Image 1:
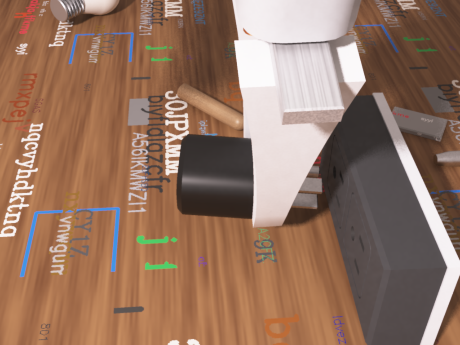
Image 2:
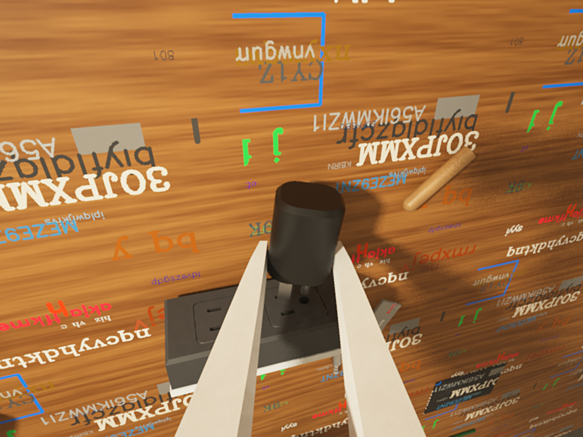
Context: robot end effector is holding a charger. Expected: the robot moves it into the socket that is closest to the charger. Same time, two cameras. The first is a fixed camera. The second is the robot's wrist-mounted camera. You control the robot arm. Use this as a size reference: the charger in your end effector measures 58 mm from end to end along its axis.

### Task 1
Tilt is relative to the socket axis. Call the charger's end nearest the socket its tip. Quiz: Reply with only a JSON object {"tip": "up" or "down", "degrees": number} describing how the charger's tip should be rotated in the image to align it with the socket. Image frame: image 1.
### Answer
{"tip": "up", "degrees": 6}

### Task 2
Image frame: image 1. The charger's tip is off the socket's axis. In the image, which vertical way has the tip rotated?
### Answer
Down

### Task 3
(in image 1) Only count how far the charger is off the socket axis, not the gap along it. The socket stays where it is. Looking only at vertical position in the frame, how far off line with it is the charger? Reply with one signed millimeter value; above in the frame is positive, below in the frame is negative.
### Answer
-0.7 mm

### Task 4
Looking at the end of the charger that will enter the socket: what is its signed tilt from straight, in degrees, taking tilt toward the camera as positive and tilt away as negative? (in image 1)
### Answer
3°

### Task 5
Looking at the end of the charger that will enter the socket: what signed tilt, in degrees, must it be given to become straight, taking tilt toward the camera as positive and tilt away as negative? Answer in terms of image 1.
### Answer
-3°
